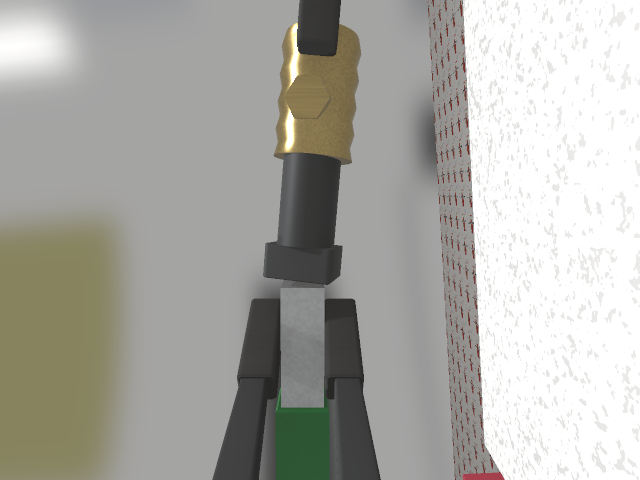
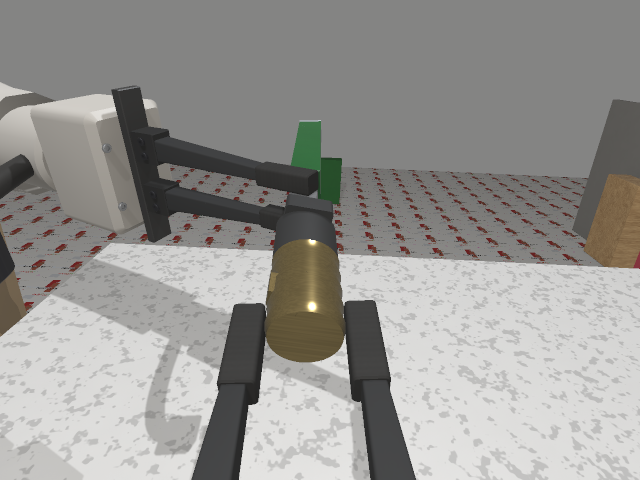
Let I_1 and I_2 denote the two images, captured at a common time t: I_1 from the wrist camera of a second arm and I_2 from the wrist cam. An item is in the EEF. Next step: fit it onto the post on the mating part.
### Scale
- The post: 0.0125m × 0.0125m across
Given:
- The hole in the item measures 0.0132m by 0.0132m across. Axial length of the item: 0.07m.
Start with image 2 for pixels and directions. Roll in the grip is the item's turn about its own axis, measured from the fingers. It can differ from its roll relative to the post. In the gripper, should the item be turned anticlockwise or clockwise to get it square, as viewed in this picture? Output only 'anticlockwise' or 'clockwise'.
anticlockwise
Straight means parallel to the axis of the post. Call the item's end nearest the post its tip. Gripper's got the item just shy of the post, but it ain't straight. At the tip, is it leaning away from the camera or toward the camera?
Toward
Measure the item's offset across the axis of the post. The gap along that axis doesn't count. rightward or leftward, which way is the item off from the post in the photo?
rightward
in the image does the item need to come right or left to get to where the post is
left
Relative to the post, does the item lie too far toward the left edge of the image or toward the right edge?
It lies too far toward the right edge.
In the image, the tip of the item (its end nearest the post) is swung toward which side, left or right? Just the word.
left
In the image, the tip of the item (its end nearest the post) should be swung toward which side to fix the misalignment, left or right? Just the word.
right
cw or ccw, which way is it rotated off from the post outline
cw
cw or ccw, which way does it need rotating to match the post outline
ccw
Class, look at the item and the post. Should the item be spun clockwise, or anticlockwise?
anticlockwise
